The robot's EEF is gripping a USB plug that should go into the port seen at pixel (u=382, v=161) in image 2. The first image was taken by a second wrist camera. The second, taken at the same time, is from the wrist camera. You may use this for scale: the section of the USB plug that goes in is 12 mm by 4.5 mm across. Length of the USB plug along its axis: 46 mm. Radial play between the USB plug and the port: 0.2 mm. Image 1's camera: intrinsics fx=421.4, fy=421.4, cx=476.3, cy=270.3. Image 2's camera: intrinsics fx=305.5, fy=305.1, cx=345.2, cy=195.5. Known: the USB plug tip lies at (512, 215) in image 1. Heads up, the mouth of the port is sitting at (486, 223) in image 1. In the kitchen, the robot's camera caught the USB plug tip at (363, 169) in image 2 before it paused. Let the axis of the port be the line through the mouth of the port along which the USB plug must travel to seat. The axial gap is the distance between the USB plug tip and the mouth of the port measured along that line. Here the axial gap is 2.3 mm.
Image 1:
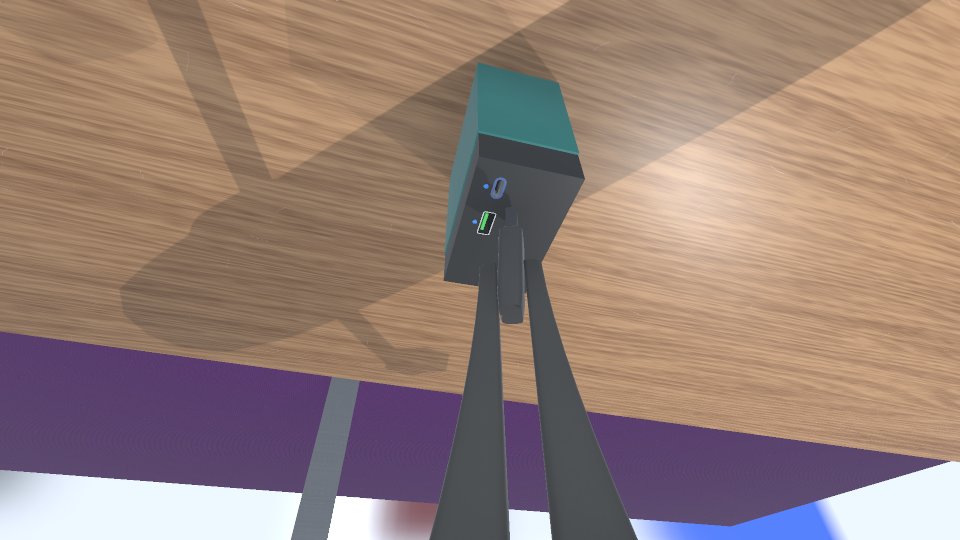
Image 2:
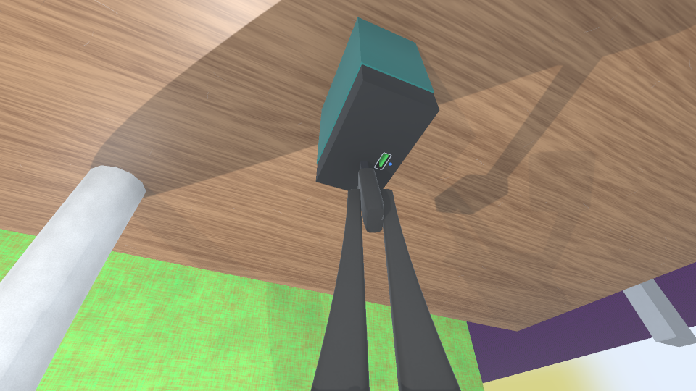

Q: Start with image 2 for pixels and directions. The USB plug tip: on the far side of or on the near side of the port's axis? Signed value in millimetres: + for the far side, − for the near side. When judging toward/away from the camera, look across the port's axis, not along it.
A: +3

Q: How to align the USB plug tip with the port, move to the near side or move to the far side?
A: Near side

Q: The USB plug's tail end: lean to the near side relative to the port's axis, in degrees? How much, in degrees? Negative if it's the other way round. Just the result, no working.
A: +9.2

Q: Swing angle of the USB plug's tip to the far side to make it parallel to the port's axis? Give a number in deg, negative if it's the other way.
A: -9.2

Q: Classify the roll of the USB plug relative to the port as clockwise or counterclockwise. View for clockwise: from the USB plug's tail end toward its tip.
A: Counterclockwise

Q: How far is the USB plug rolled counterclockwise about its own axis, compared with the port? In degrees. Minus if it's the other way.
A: +21.9

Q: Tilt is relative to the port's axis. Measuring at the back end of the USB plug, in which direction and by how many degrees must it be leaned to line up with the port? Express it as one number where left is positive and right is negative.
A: +5.7°

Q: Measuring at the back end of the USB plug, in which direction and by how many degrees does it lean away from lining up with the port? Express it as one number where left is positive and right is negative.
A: -5.7°
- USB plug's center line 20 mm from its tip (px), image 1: (511, 255)
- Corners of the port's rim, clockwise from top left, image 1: (484, 211), (495, 213), (488, 234), (477, 232)
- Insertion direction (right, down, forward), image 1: [0.00, -0.74, 0.67]
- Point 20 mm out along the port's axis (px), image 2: (385, 185)
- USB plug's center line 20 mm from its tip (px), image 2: (367, 189)
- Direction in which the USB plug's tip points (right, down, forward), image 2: [-0.08, -0.61, 0.79]
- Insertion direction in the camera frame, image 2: [0.00, -0.74, 0.67]
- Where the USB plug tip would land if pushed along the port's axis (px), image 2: (363, 167)
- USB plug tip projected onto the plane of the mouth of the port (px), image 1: (511, 212)

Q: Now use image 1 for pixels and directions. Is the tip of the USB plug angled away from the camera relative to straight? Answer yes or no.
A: no

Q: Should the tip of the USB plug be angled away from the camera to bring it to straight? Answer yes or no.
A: yes

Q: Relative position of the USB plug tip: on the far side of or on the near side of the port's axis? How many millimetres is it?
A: 5 mm to the near side
